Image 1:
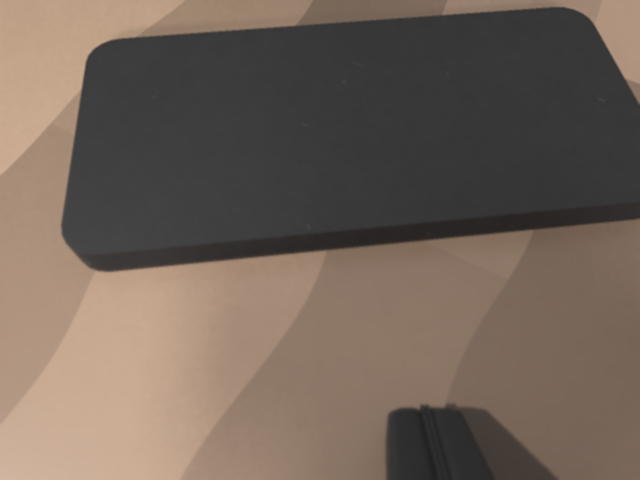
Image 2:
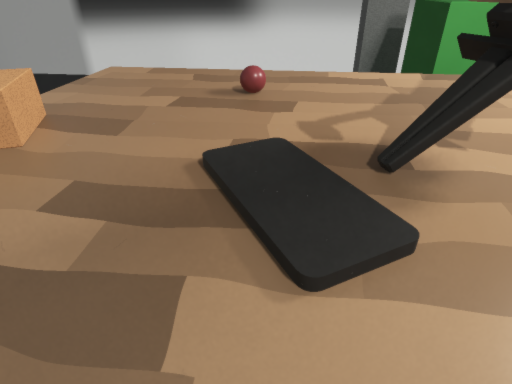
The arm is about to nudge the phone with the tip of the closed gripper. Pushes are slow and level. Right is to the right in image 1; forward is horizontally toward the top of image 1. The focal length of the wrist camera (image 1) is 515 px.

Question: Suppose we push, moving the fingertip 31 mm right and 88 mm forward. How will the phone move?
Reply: It slides, and turns counterclockwise by about 30° (seen from above).
